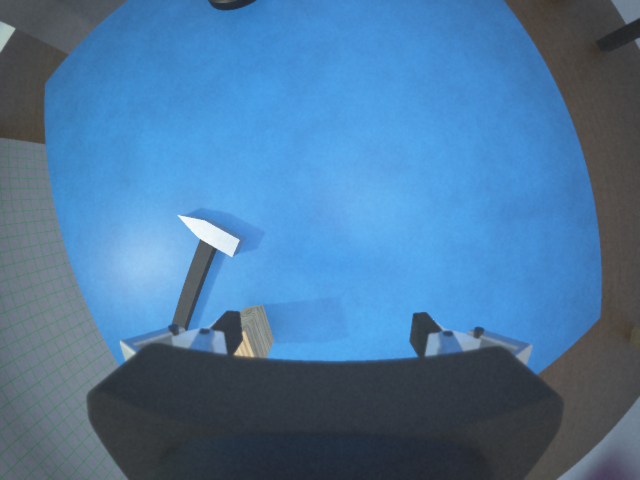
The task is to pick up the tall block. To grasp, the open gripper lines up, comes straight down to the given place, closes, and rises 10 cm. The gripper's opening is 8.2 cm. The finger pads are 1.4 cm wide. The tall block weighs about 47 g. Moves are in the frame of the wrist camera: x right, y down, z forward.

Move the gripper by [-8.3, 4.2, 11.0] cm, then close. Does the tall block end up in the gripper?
Yes.

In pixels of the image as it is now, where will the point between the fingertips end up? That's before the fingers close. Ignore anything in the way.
[235, 328]

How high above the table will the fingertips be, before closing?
5.9 cm

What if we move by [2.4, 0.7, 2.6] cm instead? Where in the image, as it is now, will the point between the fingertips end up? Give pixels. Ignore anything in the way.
[365, 325]

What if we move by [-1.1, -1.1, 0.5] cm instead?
[303, 305]

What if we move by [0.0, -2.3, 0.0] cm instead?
[326, 283]

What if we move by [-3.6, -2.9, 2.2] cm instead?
[260, 263]

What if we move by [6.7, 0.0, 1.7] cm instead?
[441, 313]

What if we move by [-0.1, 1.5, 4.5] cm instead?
[322, 328]

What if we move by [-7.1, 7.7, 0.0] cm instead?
[208, 434]

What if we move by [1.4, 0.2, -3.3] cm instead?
[367, 365]
